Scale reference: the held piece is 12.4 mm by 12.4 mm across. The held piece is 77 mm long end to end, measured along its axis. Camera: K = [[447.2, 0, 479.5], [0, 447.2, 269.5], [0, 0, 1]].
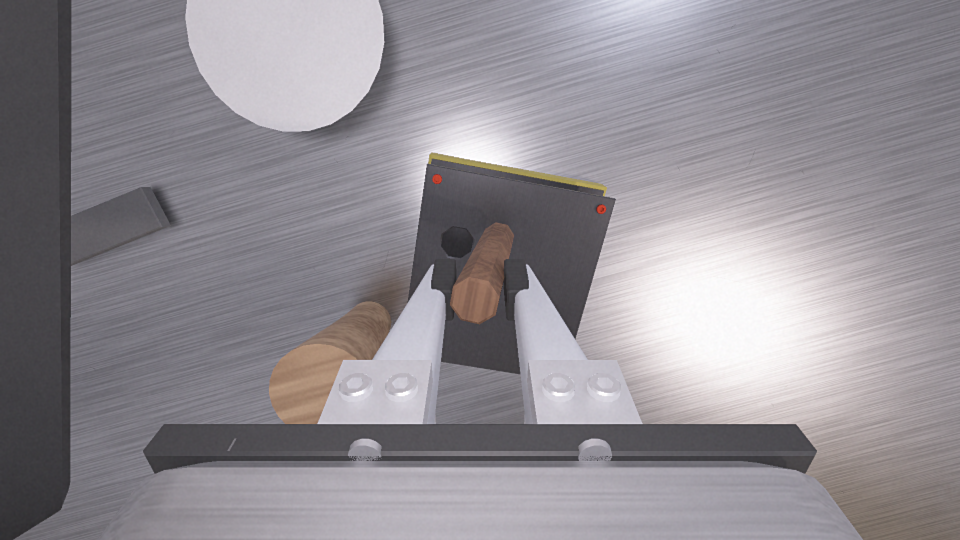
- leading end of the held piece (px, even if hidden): (498, 237)
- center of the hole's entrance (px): (456, 243)
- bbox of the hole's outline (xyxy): [441, 227, 472, 258]
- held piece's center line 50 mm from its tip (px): (485, 271)
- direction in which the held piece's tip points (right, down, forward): [0.12, -0.29, 0.95]
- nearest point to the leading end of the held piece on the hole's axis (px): (455, 253)
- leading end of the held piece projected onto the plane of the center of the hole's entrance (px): (497, 228)
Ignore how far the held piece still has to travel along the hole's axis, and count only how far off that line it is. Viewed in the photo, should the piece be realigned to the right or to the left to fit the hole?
Left
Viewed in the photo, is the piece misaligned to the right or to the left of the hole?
Right
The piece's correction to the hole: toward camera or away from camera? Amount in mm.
Away from camera, 8 mm.
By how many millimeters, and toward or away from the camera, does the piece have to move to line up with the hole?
8 mm away from the camera.
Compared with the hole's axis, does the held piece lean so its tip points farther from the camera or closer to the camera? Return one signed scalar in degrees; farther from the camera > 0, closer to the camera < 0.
+3
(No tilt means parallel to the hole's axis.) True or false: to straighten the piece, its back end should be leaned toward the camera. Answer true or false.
false
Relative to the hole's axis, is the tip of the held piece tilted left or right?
right
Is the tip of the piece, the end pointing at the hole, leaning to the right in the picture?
Yes
